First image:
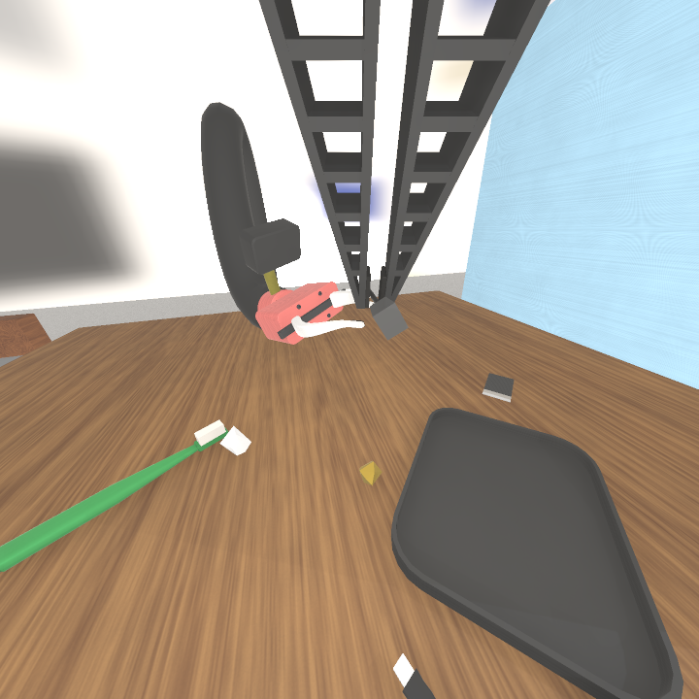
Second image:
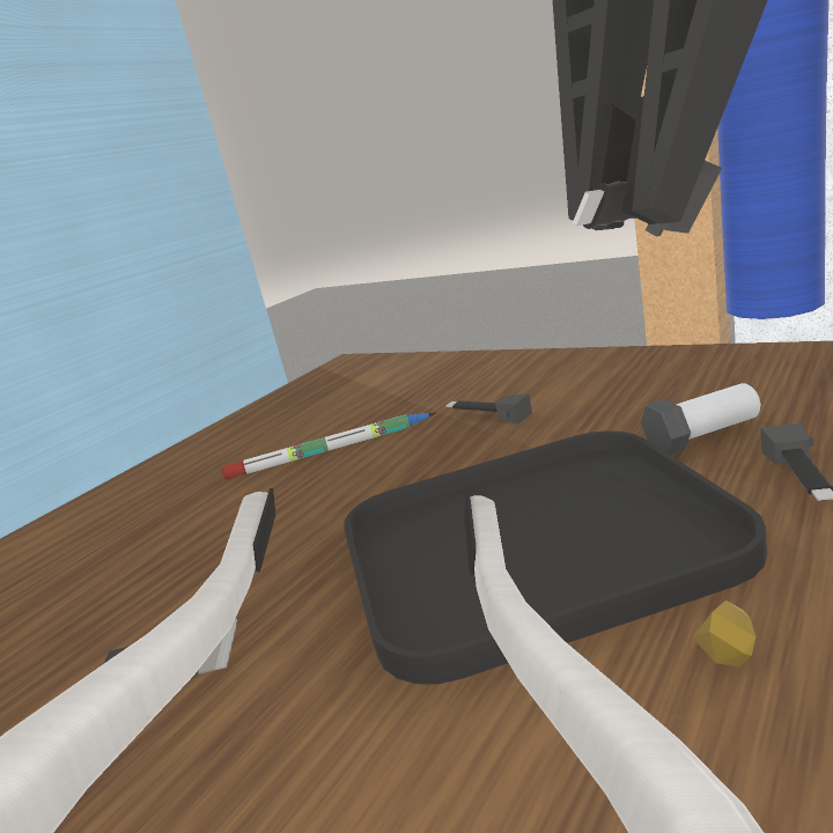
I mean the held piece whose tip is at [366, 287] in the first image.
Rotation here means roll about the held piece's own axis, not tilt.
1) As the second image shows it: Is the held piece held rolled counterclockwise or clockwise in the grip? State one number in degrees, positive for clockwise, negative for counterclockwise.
31

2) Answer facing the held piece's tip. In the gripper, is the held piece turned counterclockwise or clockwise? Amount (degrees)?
clockwise, 31°

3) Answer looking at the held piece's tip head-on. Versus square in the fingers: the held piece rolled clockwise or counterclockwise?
clockwise

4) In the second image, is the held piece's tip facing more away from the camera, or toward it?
toward
